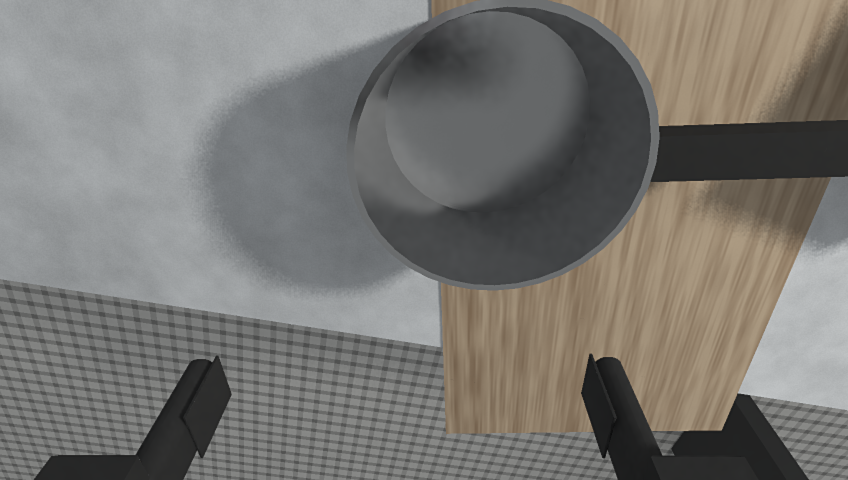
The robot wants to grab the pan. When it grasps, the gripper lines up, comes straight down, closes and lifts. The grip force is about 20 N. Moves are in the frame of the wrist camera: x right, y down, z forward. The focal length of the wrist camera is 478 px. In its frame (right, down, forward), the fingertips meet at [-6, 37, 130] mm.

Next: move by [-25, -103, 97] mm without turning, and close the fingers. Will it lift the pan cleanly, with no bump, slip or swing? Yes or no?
No

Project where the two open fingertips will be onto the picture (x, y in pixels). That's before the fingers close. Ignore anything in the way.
[256, 101] and [462, 97]
